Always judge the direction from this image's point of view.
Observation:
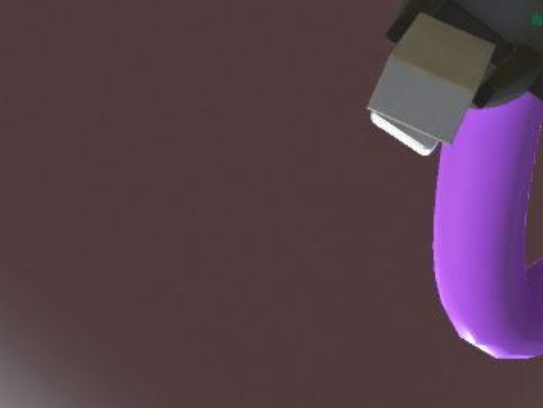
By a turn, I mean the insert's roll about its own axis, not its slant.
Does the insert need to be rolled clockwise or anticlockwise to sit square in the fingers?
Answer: clockwise

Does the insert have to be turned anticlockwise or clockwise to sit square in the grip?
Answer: clockwise
